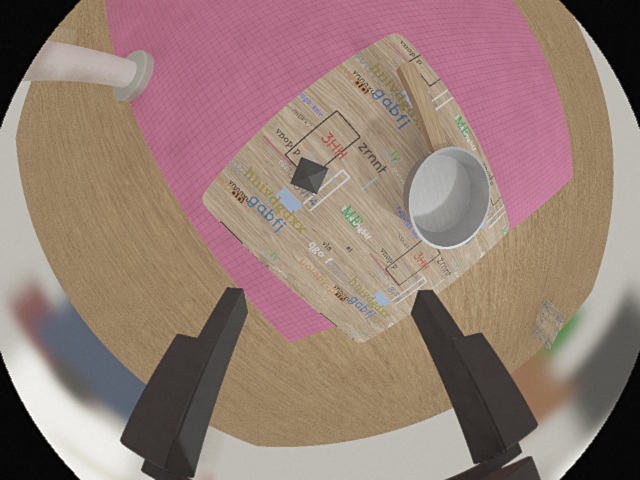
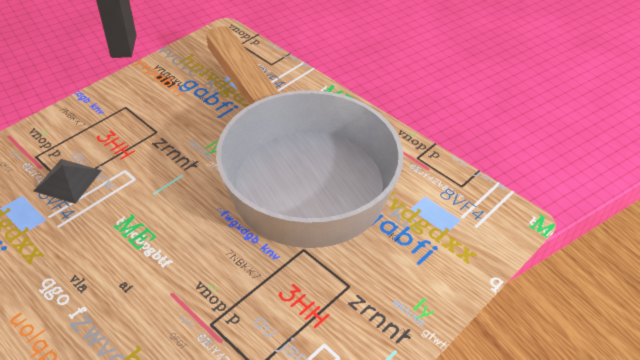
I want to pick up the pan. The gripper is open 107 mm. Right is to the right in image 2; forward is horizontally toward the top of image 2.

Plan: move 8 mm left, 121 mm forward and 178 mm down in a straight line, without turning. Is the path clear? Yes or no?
No
